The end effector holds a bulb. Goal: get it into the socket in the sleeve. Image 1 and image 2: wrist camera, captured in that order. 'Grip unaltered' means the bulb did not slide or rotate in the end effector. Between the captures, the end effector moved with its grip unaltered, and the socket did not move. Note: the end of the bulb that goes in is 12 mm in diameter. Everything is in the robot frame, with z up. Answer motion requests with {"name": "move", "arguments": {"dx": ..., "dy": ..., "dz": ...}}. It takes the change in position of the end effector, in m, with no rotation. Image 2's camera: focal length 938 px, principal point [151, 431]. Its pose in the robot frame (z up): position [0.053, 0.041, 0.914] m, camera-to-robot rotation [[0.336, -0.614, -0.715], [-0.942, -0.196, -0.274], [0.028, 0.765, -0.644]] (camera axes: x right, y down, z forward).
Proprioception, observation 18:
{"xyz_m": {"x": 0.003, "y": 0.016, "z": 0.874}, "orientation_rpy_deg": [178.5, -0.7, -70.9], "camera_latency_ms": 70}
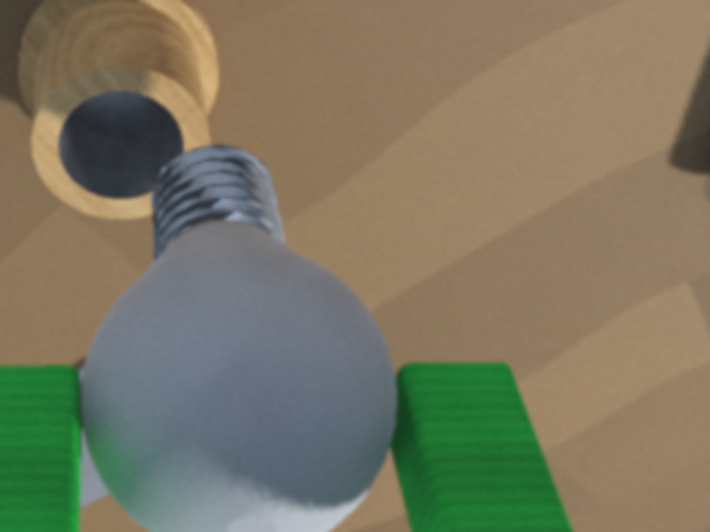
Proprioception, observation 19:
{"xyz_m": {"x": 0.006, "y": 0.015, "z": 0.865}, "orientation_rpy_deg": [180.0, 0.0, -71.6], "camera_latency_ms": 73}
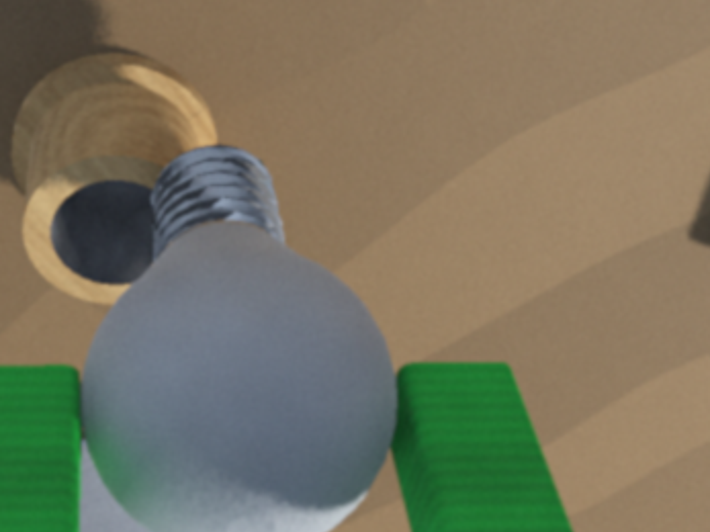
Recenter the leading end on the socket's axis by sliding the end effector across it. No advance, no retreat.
{"name": "move", "arguments": {"dx": -0.009, "dy": 0.007, "dz": 0.000}}
